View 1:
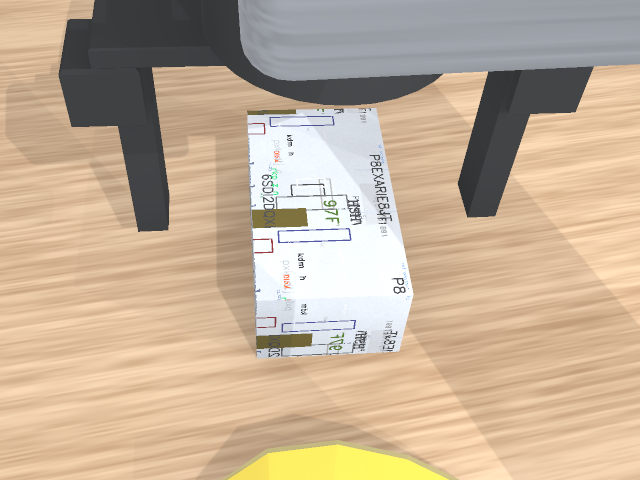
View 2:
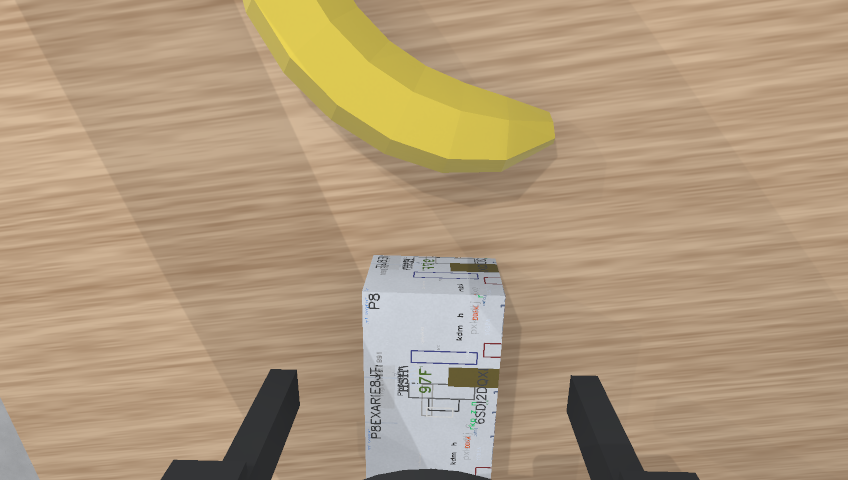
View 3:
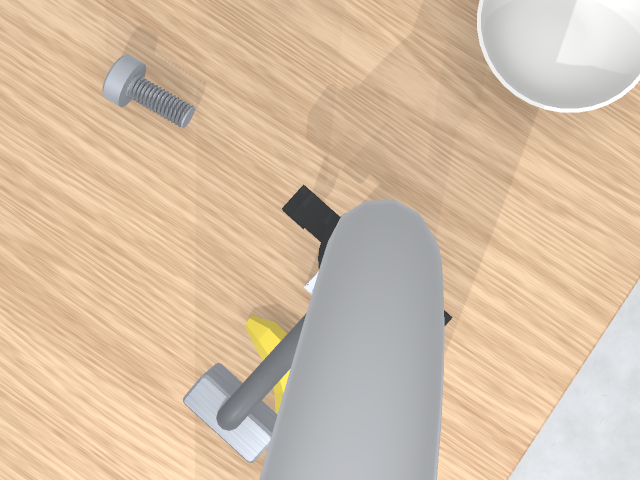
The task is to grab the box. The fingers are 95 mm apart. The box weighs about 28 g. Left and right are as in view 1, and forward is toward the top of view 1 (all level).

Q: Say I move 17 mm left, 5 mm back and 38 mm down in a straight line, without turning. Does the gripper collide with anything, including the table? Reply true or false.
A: true
